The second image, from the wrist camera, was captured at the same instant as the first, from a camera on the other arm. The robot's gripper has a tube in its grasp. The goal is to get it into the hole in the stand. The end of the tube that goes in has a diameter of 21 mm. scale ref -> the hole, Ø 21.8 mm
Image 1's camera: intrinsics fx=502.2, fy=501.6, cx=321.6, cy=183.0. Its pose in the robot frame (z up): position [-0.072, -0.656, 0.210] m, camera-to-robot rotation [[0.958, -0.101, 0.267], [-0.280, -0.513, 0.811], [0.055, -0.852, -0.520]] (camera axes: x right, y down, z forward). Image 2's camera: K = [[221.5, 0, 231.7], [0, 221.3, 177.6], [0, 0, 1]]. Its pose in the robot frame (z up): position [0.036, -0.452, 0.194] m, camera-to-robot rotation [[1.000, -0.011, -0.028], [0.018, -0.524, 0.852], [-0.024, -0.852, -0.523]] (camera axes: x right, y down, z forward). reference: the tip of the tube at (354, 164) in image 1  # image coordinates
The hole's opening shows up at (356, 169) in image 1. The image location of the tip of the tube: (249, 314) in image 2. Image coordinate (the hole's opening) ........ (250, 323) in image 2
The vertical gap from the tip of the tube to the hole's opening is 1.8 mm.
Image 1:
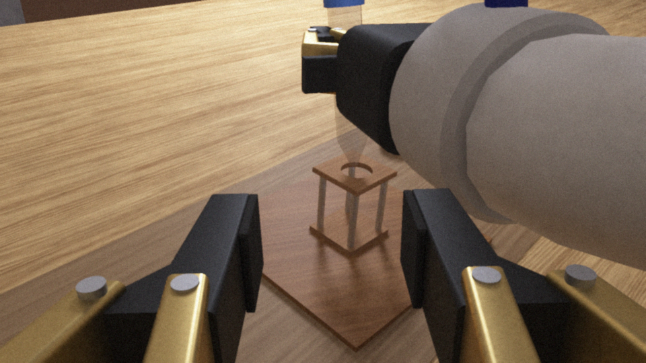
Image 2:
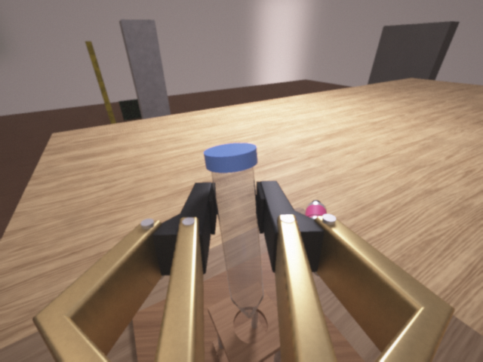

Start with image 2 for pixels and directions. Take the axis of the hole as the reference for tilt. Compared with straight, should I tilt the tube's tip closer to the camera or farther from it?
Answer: Farther from the camera.

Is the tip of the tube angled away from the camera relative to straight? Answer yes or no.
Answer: no

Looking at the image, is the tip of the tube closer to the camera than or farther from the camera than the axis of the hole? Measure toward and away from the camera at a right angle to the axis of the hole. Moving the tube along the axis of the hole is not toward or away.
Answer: farther

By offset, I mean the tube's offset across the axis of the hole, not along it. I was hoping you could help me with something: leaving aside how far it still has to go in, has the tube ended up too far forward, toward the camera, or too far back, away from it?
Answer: back

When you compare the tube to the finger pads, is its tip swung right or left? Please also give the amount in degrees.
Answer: right, 4.9°

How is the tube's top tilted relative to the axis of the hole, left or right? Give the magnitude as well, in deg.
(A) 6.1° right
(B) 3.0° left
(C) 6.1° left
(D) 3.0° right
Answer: C

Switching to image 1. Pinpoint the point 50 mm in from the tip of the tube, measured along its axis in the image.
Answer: (349, 92)

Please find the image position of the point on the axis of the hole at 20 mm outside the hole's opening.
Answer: (359, 143)

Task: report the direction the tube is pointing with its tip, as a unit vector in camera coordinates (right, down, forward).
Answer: [0.08, 0.92, 0.39]

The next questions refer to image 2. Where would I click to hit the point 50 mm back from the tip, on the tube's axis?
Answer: (242, 252)

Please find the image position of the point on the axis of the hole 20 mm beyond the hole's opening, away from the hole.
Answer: (251, 306)

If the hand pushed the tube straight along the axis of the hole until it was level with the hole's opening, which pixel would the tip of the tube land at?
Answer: (249, 316)

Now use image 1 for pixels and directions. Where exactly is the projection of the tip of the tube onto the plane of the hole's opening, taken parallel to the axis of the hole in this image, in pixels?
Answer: (353, 166)

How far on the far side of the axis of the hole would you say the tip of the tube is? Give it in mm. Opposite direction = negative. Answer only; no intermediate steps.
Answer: 4.3

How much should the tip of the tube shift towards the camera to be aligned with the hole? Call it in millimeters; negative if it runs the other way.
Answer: 4.3
